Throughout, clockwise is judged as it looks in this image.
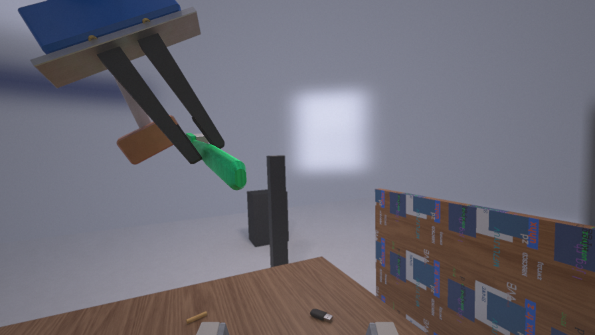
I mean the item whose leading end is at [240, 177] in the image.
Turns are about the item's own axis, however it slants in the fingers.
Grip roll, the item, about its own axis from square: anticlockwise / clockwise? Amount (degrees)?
24° clockwise
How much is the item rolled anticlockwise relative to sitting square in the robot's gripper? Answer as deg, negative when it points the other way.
-24
